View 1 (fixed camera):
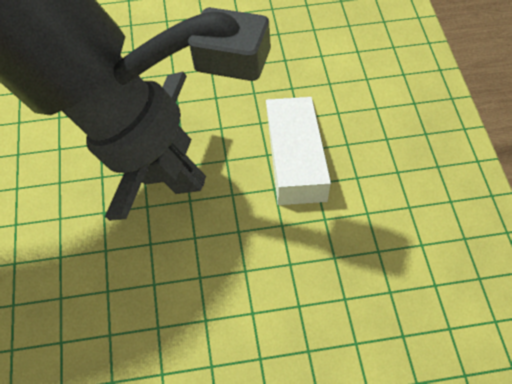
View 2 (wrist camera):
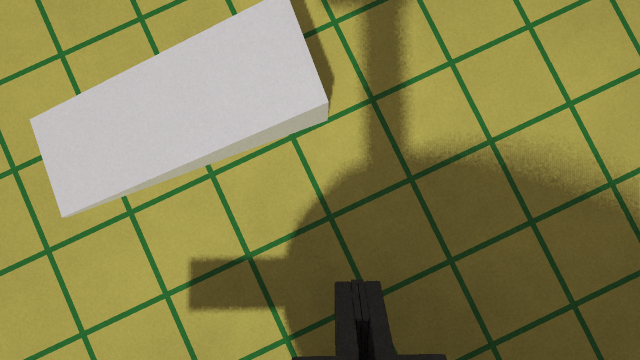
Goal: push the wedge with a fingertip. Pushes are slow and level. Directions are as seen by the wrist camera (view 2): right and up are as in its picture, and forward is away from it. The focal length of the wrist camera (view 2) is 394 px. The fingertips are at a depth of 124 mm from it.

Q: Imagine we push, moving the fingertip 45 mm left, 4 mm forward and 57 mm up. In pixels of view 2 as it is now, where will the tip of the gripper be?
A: (217, 126)

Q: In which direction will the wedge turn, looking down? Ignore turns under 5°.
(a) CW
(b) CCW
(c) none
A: c
